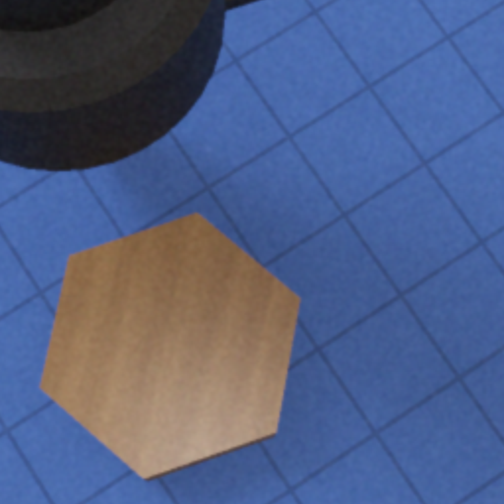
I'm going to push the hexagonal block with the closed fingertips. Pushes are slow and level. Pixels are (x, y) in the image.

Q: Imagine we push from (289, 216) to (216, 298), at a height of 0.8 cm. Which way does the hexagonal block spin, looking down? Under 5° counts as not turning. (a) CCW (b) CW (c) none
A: c
